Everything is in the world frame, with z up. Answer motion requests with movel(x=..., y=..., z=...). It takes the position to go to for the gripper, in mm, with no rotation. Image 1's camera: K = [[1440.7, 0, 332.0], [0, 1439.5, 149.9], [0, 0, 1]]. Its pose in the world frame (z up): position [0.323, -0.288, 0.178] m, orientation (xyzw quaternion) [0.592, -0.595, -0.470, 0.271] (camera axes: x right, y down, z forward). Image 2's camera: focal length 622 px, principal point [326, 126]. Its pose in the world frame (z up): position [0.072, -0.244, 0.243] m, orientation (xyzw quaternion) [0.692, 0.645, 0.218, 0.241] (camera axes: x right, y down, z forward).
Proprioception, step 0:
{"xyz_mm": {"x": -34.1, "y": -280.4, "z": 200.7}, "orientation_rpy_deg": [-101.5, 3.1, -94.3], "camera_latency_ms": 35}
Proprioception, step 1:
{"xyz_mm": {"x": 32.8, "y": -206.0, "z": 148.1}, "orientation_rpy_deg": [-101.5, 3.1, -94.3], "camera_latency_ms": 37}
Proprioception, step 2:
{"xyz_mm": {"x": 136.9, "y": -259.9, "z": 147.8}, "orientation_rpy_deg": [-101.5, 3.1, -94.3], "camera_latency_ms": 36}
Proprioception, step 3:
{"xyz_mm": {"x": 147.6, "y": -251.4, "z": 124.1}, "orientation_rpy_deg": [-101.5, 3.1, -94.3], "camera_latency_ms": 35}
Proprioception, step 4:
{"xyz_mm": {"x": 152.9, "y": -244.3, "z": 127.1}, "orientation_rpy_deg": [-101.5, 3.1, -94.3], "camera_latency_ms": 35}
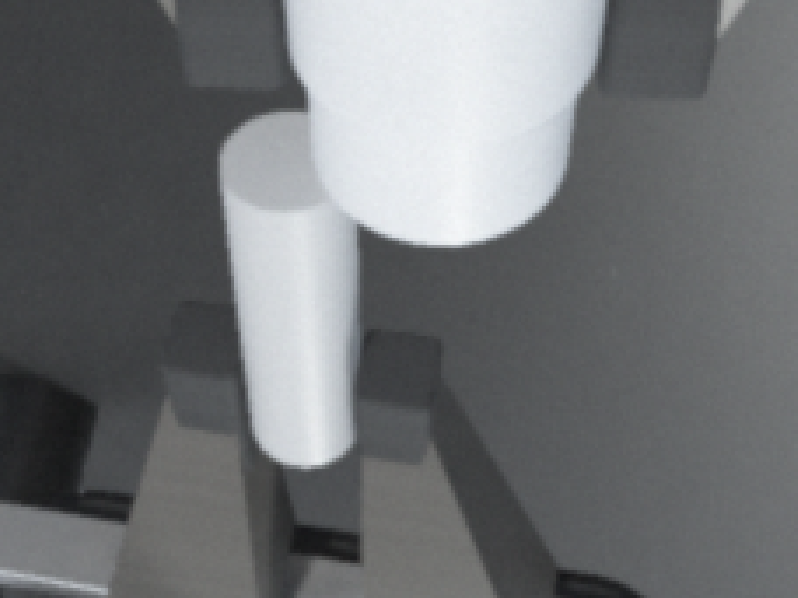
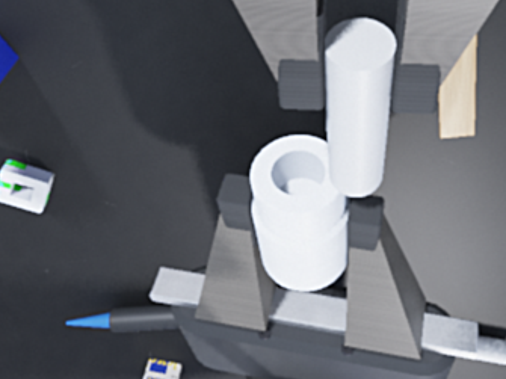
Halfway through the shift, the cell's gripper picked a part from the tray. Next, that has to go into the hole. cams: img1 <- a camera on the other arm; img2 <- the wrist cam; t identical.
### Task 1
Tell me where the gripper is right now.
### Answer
{"x": 152.9, "y": -244.3, "z": 127.1}
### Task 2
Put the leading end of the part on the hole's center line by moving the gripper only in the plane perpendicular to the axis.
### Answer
movel(x=151.3, y=-260.3, z=124.4)
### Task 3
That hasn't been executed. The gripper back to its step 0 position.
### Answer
movel(x=-34.1, y=-280.4, z=200.7)
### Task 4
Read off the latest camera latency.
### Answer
35 ms
